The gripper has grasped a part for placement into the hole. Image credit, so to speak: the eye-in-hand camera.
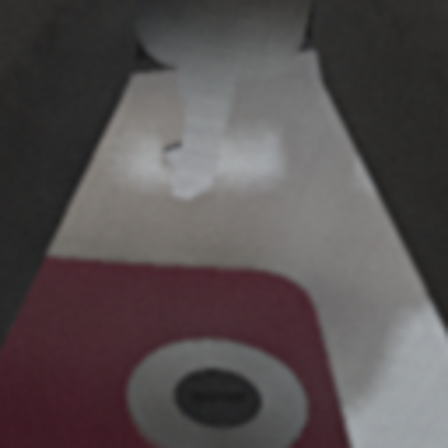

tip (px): [181, 194]
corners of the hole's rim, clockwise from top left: [189, 391], [244, 392], [246, 403], [190, 402]
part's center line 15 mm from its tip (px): [201, 103]
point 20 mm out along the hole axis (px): [233, 304]
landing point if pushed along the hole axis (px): [162, 354]
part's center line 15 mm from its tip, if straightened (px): [191, 108]
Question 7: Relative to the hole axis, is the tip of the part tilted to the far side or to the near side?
near side
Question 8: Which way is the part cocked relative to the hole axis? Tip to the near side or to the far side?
near side
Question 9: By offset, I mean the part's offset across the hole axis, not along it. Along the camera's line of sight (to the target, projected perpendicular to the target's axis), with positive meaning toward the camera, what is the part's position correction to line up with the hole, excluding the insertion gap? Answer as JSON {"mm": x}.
{"mm": 8.9}
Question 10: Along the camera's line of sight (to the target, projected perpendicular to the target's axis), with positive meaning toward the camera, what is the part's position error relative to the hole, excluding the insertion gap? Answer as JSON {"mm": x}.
{"mm": -8.9}
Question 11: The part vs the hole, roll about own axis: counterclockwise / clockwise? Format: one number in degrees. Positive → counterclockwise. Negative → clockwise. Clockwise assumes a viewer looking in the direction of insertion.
-4.9
